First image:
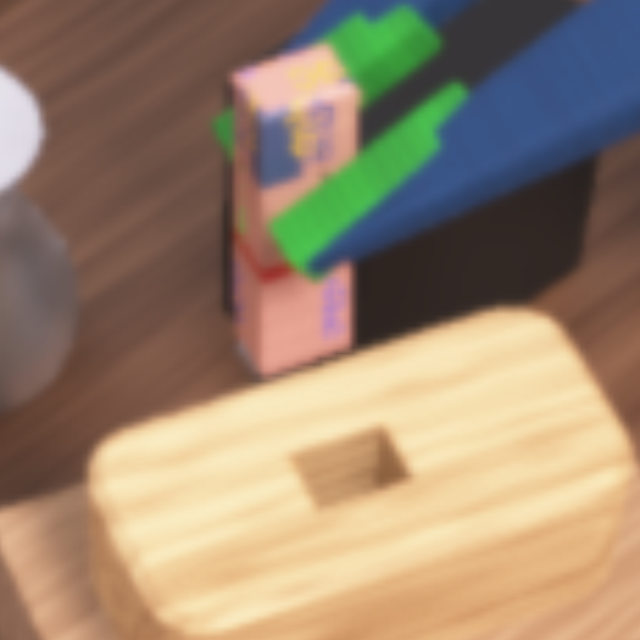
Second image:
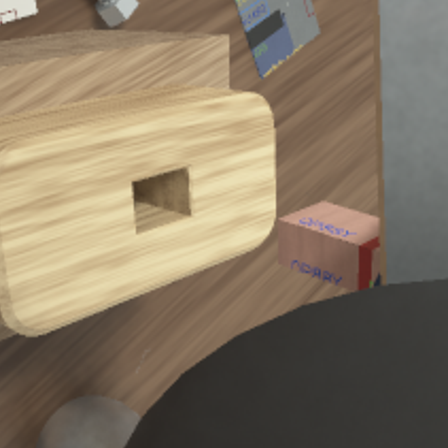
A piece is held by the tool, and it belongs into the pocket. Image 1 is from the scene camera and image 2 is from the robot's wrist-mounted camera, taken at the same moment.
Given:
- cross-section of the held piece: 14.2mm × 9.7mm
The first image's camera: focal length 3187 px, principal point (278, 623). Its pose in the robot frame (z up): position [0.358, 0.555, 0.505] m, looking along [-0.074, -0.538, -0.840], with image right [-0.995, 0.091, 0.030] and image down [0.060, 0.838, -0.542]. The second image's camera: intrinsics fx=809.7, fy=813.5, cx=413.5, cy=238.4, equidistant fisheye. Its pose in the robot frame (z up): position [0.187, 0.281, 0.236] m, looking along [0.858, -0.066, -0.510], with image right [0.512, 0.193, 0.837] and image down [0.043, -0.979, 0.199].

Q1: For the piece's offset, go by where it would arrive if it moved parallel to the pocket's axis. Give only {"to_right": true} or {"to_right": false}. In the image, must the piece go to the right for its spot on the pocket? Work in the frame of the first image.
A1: {"to_right": true}
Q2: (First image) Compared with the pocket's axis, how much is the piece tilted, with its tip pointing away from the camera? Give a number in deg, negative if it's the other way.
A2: -3
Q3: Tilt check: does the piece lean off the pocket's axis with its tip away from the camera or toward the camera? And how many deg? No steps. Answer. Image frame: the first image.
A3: 3 degrees toward
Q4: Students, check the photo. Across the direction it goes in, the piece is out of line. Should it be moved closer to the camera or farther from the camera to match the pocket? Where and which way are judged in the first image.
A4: Farther
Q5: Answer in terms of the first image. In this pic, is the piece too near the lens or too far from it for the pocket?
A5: Too near
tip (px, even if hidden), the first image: (292, 342)
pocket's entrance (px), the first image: (349, 463)
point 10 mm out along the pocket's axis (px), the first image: (353, 425)
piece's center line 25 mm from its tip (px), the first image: (293, 226)
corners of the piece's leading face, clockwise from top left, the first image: (242, 337), (319, 311), (342, 348), (265, 374)
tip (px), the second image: (298, 230)
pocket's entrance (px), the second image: (164, 200)
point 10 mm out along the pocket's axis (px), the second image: (193, 208)
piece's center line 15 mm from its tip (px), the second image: (355, 249)
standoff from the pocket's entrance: 31.5 mm
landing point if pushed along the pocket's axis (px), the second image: (196, 204)
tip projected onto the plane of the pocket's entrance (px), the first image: (285, 466)
